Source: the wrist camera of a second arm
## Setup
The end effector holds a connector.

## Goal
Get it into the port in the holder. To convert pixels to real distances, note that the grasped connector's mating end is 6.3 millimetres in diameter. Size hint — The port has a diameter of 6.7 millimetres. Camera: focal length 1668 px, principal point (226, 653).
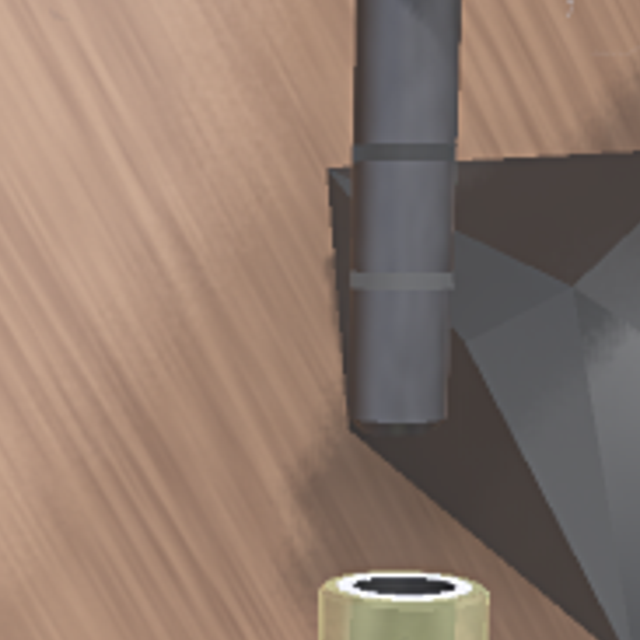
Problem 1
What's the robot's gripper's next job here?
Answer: Tilt the connector's back end 2° away from the camera, pivoting on its tip. Shift the connector 0.7 mm right and 1.5 mm towards the camera. Then slide it straight in.
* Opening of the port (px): (403, 586)
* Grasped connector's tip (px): (396, 431)
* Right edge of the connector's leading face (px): (431, 431)
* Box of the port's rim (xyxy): [351, 576, 456, 596]
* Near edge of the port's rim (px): (403, 596)
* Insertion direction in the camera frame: [0.00, 0.97, 0.23]
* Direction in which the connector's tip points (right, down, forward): [0.00, 0.96, 0.27]
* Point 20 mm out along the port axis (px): (412, 267)
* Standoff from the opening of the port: 9.8 mm
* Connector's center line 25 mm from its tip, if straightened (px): (407, 15)
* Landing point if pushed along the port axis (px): (392, 581)
